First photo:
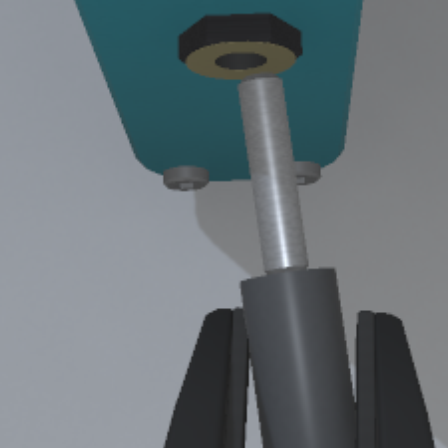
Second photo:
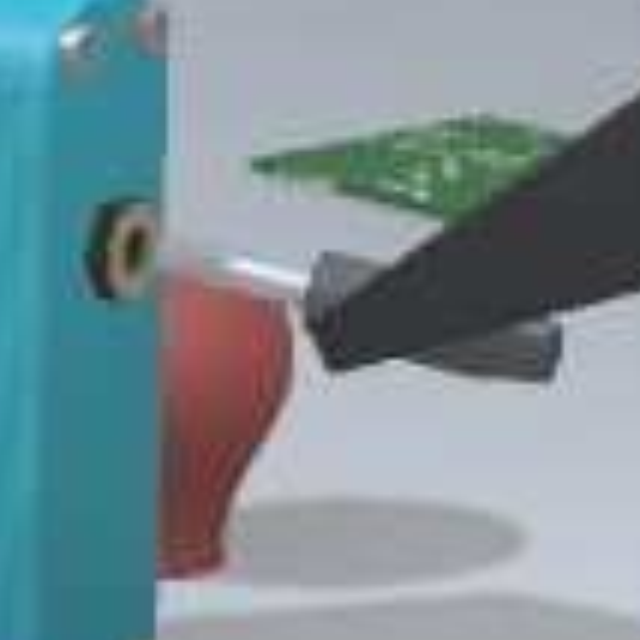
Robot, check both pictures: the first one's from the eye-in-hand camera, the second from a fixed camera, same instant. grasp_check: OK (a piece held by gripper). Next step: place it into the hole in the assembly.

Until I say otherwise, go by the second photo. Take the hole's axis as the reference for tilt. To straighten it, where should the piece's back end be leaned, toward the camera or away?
It should be leaned toward the camera.
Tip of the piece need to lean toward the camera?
No
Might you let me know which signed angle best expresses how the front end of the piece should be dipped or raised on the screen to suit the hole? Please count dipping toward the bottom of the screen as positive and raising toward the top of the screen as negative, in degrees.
+5°
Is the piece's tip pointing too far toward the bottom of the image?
No
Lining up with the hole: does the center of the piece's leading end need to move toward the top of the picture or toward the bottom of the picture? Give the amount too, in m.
0.0004 m down
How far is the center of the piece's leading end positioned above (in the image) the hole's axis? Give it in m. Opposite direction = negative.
0.0004
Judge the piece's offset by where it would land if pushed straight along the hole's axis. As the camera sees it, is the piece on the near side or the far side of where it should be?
the far side
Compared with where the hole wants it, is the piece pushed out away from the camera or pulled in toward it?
Pushed out
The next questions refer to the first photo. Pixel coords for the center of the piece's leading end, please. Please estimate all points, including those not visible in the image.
(259, 76)
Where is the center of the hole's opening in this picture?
(240, 60)
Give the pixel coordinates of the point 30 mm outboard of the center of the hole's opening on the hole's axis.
(255, 394)
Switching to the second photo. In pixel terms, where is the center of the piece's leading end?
(155, 249)
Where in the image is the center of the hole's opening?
(134, 250)
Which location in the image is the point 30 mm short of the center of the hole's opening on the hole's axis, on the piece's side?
(402, 294)
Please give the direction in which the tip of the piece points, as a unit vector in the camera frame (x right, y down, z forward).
[-0.90, -0.18, 0.40]
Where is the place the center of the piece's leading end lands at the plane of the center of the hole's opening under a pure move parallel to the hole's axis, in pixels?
(142, 247)
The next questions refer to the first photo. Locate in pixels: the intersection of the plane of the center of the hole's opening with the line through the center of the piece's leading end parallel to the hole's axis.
(258, 60)
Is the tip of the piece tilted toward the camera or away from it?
toward
